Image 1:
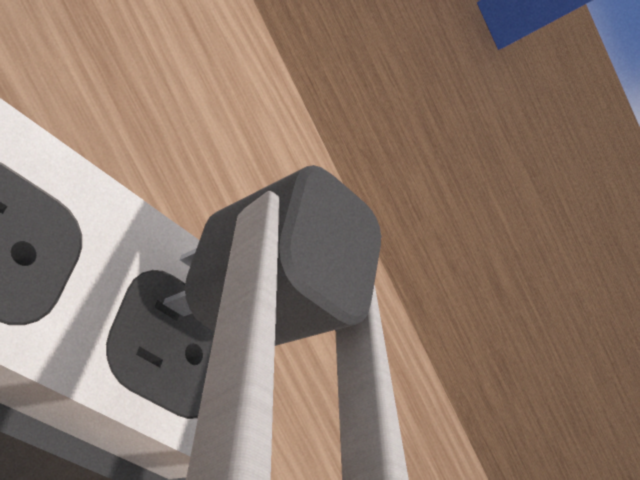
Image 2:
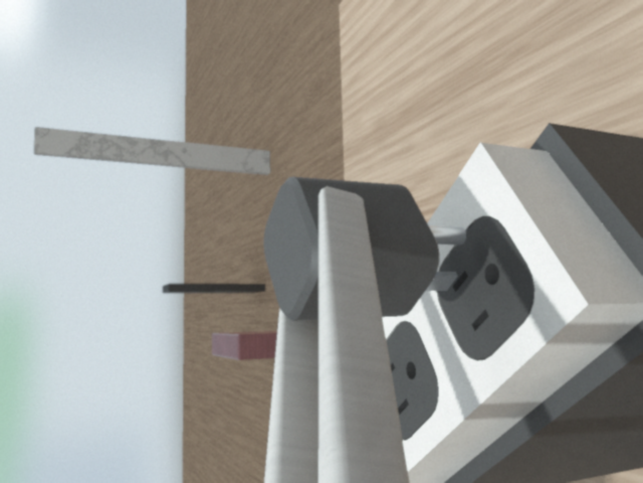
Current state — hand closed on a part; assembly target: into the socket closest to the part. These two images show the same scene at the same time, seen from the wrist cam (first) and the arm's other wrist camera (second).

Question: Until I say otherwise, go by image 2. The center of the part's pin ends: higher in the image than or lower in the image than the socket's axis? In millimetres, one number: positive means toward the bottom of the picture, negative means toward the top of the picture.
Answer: -9.8

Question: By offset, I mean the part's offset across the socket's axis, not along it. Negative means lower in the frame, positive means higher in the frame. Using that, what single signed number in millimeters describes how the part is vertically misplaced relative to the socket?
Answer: +9.8 mm

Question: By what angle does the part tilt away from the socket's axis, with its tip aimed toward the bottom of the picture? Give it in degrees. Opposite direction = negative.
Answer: -1

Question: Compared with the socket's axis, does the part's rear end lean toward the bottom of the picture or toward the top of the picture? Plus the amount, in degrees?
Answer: 1 degree down

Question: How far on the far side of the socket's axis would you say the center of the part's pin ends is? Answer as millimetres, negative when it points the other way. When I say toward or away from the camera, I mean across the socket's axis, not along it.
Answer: 8.3
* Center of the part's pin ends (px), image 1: (197, 295)
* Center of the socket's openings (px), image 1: (175, 343)
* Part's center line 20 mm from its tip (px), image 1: (249, 275)
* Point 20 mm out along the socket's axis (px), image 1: (228, 325)
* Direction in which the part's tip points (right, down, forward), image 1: [-0.71, 0.28, 0.65]
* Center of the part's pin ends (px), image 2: (451, 250)
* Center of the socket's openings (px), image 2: (479, 288)
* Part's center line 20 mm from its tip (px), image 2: (387, 249)
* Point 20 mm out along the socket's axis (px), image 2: (414, 288)
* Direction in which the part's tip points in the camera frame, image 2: [0.91, 0.02, 0.42]
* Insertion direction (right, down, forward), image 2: [0.91, 0.03, 0.42]
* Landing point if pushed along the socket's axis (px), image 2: (459, 251)
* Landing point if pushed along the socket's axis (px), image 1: (191, 298)

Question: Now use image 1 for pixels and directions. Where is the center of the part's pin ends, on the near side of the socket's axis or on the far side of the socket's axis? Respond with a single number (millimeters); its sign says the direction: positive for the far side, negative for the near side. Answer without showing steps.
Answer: 9.1

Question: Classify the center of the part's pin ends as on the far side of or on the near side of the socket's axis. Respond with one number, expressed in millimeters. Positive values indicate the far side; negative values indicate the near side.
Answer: 9.1
